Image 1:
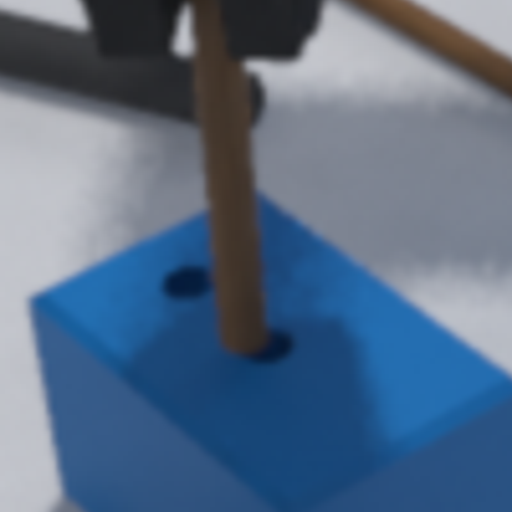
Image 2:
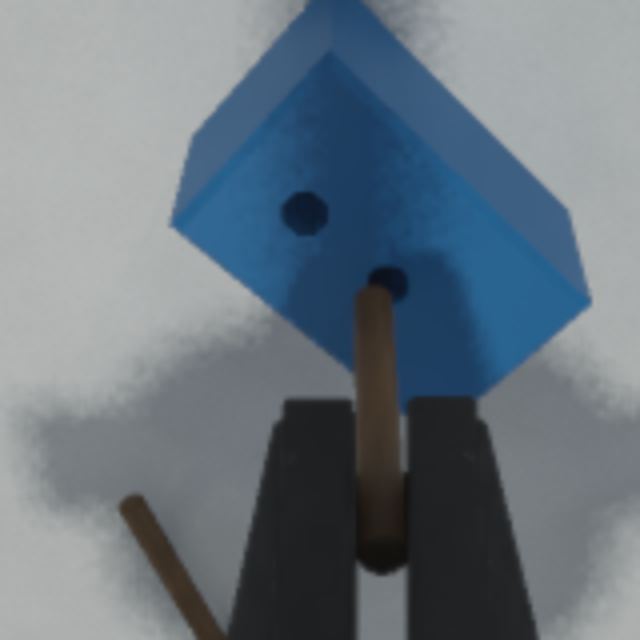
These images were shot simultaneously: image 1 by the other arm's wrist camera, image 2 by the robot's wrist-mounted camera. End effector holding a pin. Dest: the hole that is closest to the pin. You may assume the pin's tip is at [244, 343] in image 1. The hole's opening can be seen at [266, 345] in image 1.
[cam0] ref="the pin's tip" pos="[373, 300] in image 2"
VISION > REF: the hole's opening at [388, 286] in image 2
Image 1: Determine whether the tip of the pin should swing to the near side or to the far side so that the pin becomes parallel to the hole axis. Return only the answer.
far side
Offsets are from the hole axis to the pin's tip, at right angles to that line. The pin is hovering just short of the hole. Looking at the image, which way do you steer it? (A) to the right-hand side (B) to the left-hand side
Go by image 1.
A
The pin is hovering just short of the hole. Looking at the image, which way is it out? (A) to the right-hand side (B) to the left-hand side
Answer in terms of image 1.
B
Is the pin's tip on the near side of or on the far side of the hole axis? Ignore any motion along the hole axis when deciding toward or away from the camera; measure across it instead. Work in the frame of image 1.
near side
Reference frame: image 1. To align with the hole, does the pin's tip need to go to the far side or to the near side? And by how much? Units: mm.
far side, 0.8 mm
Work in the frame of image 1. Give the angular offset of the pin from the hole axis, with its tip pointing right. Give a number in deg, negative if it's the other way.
-1
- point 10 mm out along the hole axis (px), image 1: [257, 260]
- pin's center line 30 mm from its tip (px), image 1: [220, 67]
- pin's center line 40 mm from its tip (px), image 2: [380, 500]
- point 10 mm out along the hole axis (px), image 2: [388, 330]
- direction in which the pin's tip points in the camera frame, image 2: [-0.04, -0.66, 0.75]
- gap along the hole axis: 1.1 mm
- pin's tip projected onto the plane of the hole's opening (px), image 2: [373, 296]
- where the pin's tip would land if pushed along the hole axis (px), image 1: [245, 353]
